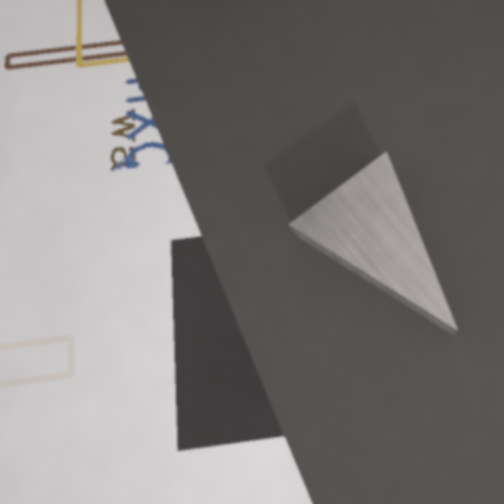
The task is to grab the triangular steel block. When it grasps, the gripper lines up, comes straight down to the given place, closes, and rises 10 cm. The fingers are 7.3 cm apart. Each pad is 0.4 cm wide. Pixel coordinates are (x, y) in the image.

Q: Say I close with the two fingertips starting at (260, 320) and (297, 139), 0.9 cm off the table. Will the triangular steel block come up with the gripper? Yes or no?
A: No
